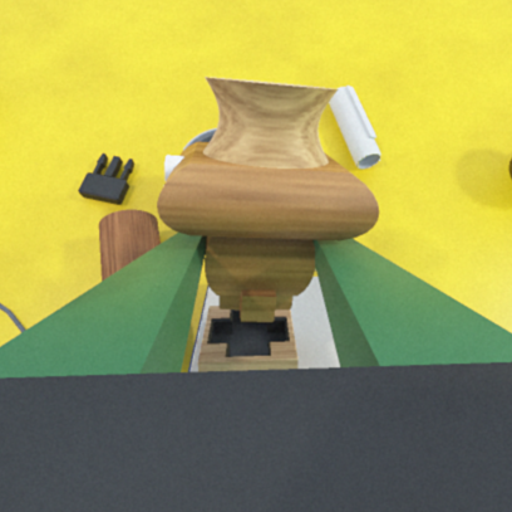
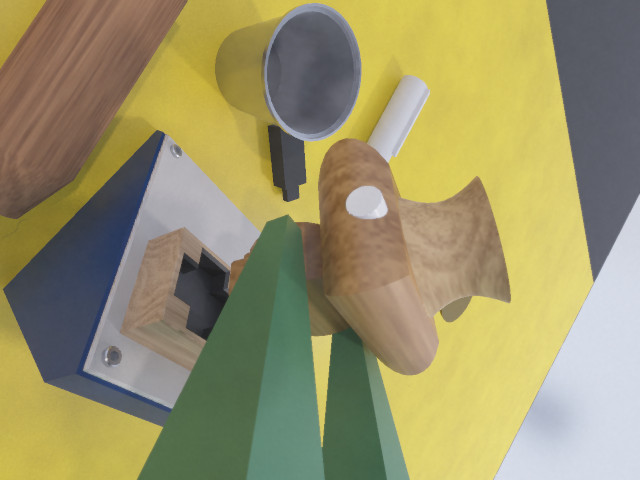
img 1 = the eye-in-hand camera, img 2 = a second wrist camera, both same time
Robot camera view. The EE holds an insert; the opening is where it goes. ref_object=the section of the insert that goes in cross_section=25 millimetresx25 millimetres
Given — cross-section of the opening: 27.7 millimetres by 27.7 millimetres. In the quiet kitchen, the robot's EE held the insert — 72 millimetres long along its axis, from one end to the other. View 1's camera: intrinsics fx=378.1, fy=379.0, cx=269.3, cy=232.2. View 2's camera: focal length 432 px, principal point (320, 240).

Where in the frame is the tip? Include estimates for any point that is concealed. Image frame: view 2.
(249, 296)

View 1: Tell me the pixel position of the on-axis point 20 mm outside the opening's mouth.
(247, 282)

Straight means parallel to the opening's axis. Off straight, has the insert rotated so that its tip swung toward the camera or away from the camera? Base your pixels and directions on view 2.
Toward the camera

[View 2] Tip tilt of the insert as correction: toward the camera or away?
As correction, the tip should be tilted 4° away from the camera.

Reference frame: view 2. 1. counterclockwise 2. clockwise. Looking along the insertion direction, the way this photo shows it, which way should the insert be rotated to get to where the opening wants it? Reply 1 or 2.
2

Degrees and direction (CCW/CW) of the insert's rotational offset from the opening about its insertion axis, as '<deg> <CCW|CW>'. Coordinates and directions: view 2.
5 CCW

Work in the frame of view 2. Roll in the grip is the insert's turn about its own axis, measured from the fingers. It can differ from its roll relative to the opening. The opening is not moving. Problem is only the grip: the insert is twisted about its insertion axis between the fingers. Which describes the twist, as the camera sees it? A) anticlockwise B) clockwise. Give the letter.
A

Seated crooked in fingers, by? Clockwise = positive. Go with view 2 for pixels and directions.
-5°

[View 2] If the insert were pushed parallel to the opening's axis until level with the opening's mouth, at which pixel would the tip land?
(213, 307)

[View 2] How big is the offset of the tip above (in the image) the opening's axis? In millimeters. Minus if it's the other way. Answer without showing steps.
-3.6

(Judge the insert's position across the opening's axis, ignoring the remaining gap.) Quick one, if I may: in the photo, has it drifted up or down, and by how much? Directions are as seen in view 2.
Down, 3.6 mm

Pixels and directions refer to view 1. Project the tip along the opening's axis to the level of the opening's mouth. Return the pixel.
(255, 333)

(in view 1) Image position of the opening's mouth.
(248, 329)

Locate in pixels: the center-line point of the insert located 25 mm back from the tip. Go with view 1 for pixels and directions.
(259, 236)

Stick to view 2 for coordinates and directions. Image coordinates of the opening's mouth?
(210, 296)

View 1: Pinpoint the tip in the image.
(254, 301)

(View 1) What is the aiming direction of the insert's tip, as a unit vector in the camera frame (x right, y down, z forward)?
[-0.09, 0.92, 0.38]

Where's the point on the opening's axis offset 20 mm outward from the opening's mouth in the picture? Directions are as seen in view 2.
(263, 280)
